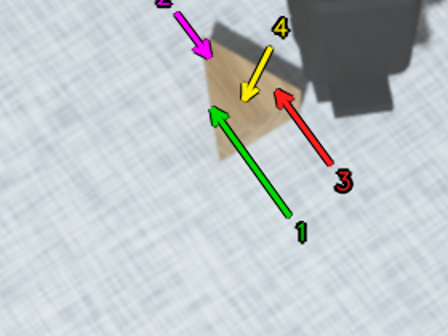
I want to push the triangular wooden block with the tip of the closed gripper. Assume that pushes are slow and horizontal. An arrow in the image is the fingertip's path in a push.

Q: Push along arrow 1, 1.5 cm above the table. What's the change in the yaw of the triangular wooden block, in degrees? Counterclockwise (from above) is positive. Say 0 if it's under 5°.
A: -40
